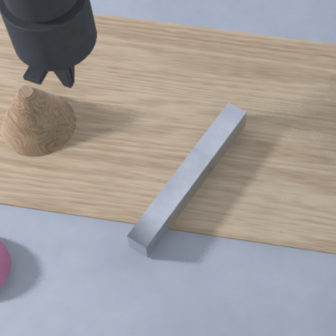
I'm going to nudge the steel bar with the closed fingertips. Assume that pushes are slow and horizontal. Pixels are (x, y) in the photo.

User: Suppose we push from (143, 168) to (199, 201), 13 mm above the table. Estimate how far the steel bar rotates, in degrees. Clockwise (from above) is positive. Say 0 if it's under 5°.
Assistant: -25
